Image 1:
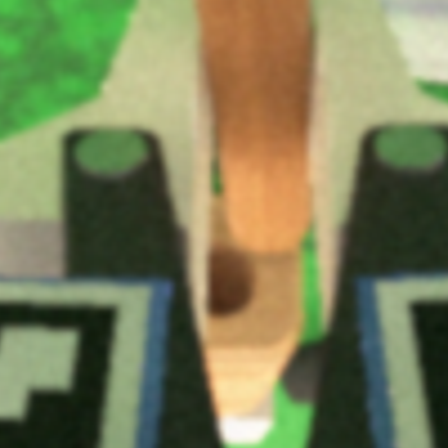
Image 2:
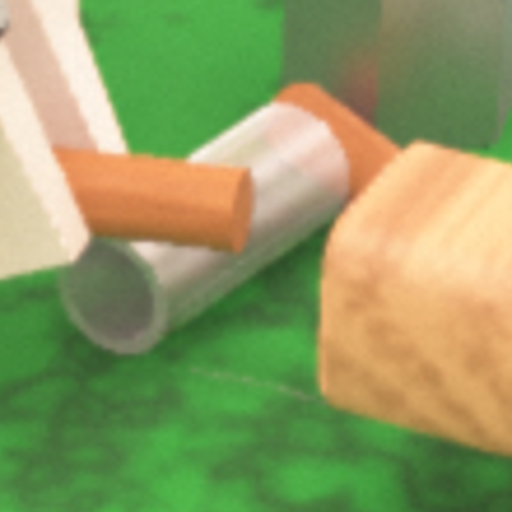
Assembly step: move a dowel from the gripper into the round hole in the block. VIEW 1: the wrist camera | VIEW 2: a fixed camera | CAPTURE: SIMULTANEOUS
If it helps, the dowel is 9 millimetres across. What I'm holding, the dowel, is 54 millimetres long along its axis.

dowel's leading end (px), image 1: [269, 214]
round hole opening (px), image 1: [217, 279]
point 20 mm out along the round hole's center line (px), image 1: [236, 216]
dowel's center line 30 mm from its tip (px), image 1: [257, 58]
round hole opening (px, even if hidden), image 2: [373, 252]
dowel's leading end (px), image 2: [242, 211]
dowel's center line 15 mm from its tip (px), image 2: [106, 194]
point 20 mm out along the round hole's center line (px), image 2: [199, 206]
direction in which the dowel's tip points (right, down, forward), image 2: [0.98, 0.11, -0.16]
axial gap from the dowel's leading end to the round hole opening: 17 mm
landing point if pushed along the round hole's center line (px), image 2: [388, 249]
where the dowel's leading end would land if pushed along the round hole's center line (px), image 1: [250, 268]

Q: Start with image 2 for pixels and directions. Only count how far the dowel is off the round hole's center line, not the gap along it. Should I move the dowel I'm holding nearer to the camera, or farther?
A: I should move it nearer.

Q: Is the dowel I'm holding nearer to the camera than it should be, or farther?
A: It's farther than it should be.

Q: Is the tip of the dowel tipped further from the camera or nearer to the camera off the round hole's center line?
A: further

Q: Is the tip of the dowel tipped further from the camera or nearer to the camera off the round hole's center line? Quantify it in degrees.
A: further, 7 degrees

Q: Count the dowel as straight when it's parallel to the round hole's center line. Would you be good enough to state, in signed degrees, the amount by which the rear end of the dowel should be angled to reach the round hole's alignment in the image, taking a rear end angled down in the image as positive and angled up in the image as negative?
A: -8°

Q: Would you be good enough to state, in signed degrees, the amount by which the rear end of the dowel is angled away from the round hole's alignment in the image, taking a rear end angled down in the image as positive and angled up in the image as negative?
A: +8°
